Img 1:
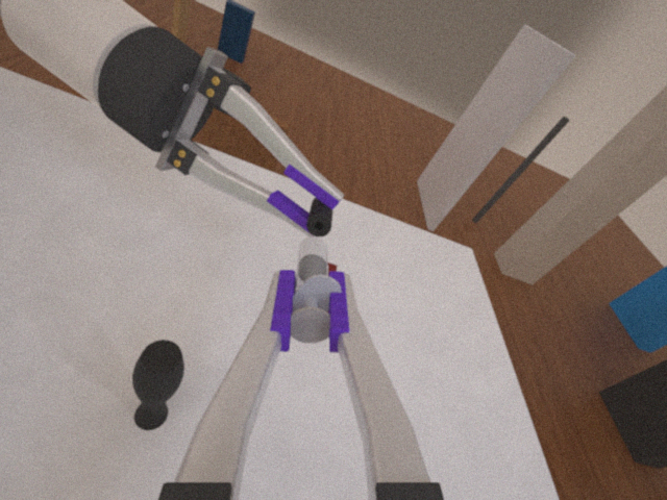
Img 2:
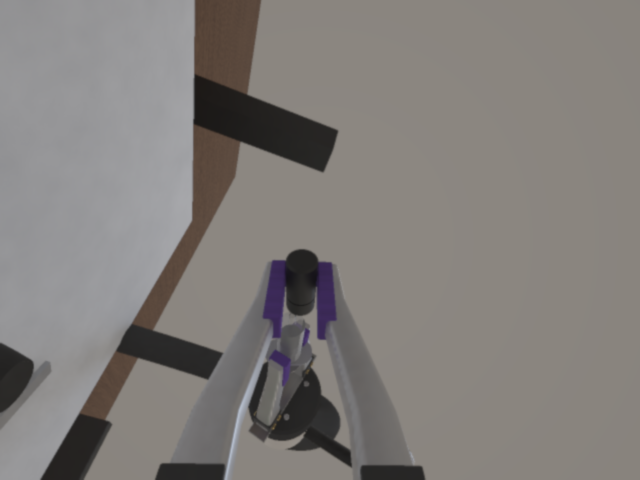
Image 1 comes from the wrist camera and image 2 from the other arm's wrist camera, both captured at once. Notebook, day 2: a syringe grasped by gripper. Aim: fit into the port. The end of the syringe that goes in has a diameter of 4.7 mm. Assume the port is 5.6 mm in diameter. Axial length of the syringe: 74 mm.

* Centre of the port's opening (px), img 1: (319,226)
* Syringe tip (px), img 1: (313,238)
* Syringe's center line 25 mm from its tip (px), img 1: (312,262)
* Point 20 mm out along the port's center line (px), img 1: (316,239)
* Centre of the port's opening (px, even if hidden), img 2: (300,304)
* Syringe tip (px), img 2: (292,315)
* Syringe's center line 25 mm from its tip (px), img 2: (290,332)
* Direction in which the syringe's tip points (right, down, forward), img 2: [0.11, -0.62, -0.78]
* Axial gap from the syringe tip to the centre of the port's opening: 11.2 mm
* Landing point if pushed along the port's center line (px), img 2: (292,304)
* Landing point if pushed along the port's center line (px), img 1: (314,230)
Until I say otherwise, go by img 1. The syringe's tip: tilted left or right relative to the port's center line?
Left
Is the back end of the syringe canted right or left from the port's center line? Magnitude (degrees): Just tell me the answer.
4° right
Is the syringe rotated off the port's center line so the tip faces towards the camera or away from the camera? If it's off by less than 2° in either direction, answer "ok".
Towards
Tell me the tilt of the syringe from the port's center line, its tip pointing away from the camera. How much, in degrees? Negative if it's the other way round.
-5
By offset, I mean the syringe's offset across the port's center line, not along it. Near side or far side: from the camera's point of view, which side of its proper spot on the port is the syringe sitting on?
Far side
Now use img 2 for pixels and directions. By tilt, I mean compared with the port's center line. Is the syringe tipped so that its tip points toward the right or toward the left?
Its tip points toward the right.
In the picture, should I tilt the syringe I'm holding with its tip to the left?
Yes
